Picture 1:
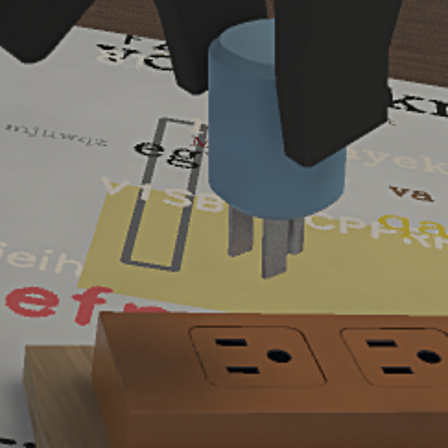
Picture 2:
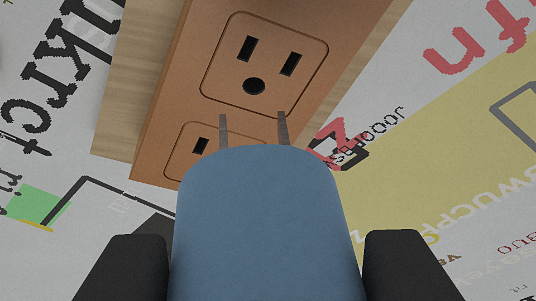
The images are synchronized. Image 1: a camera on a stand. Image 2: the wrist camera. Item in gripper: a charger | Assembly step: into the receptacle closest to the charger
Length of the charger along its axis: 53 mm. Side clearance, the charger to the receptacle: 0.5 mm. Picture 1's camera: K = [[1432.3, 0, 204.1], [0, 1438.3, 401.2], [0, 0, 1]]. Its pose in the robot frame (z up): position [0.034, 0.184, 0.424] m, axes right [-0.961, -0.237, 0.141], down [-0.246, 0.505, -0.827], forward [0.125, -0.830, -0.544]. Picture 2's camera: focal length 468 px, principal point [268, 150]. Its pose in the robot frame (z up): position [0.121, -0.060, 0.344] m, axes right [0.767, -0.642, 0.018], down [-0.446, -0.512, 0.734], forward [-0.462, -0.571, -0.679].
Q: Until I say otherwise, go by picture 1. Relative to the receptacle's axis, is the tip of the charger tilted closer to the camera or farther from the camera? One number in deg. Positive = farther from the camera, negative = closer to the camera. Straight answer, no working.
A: 3
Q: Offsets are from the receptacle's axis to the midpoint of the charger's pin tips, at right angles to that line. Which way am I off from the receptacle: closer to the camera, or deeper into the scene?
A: Closer to the camera.
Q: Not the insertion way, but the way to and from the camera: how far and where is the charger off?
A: 3.4 mm too close to the camera
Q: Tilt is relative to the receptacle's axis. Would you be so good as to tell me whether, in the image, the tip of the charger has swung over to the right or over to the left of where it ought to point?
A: It has swung 8° over to the right.
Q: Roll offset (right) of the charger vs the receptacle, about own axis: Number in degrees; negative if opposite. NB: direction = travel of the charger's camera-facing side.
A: 24
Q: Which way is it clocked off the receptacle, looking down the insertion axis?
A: Counterclockwise
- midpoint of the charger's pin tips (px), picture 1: [274, 257]
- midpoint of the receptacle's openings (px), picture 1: [256, 355]
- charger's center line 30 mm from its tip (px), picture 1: [277, 140]
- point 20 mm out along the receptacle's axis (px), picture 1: [269, 285]
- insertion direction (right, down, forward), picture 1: [-0.14, 0.83, 0.54]
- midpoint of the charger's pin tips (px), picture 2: [252, 141]
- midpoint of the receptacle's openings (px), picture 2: [261, 70]
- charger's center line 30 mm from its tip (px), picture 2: [261, 243]
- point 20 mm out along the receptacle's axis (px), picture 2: [262, 120]
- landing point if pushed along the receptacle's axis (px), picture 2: [253, 63]
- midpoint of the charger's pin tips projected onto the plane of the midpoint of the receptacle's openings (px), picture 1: [254, 362]
